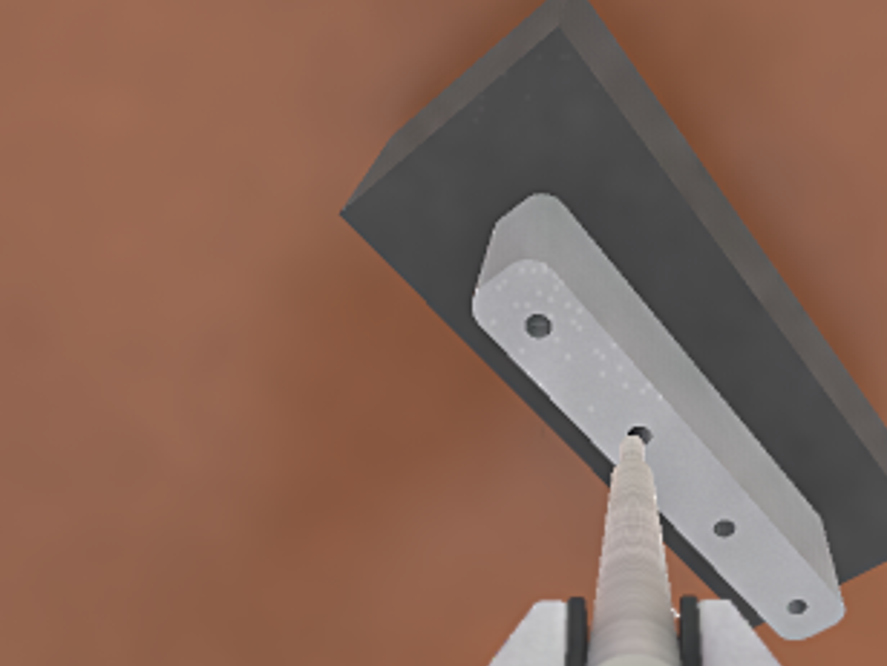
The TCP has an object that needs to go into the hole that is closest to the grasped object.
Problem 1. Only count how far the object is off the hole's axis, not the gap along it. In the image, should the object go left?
No
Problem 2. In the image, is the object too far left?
Yes
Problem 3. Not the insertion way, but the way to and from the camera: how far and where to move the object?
3 mm farther from the camera
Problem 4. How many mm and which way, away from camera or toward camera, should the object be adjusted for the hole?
3 mm away from the camera.
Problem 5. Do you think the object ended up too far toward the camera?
Yes
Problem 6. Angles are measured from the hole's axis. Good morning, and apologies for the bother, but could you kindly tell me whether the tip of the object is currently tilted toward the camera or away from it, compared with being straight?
Away
